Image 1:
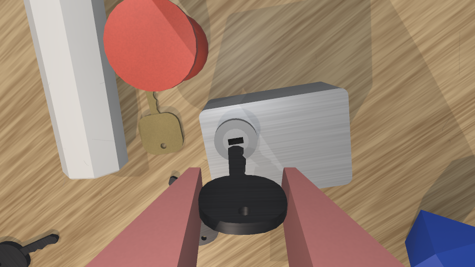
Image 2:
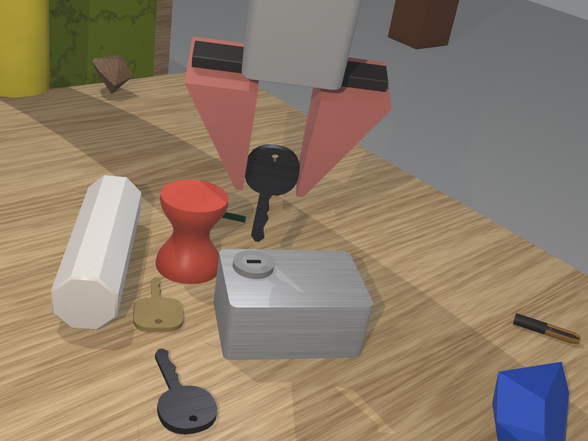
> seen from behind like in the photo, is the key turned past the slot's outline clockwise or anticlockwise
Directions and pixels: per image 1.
clockwise
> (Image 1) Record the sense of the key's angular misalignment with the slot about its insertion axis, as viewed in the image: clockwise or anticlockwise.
clockwise
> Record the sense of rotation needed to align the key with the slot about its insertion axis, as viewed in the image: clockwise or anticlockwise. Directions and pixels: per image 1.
anticlockwise
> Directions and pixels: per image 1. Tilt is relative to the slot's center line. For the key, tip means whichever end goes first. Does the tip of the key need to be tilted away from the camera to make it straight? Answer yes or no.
yes
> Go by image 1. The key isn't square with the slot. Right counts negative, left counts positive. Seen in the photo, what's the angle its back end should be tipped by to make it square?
3°
